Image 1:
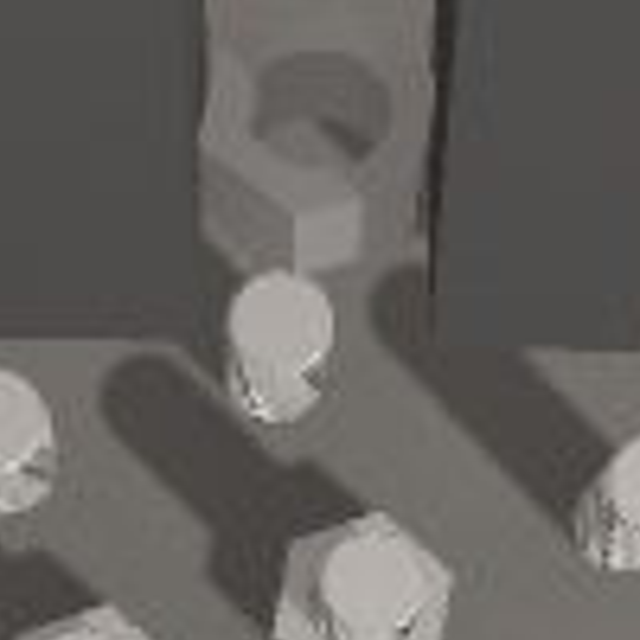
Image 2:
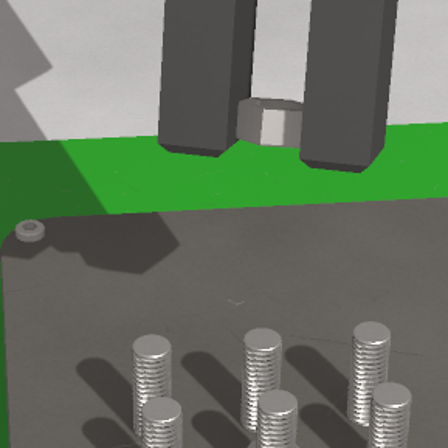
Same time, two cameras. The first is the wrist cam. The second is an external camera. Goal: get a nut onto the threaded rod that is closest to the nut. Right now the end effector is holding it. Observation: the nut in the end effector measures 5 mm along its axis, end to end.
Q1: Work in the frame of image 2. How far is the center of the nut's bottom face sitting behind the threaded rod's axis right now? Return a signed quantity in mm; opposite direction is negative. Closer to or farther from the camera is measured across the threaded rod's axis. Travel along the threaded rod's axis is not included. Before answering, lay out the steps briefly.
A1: Leading end at x=274, y=140, threaded rod at x=262, y=338
Gap along the axis ≈ 34.7 mm
Pushed straight on, it lands at x=266, y=340
Its miss has a component of 2.2 px toward the viewer
Scale that way ≈ 3.94 px/mm
Offset = 2.2 / 3.94 = 0.6 mm
=> -0.6
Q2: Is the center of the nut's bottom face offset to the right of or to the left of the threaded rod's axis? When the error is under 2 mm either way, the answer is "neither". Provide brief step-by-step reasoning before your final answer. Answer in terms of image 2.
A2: Leading end at x=274, y=140, threaded rod at x=262, y=338
Gap along the axis ≈ 34.7 mm
Pushed straight on, it lands at x=266, y=340
Its miss has a component of 3.8 px to the right
Scale that way ≈ 6.64 px/mm
Offset = 3.8 / 6.64 = 0.6 mm
=> neither
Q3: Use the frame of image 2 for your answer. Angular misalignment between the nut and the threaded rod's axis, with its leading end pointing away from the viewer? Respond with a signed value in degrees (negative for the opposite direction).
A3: -20
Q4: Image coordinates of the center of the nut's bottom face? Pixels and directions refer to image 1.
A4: x=315, y=176
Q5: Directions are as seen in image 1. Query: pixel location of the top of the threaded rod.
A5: x=281, y=321
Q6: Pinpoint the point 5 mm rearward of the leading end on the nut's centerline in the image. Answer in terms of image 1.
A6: x=319, y=111
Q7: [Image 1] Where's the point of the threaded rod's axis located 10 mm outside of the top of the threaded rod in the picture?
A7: x=286, y=283
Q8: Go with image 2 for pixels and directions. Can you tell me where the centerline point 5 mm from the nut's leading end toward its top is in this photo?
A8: x=277, y=105
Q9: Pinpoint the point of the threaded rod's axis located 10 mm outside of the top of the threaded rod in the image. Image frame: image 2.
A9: x=264, y=284
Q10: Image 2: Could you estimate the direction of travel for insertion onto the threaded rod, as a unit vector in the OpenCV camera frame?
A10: [-0.03, 0.79, 0.61]
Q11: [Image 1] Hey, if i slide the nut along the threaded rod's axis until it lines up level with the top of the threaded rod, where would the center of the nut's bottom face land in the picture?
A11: x=293, y=329
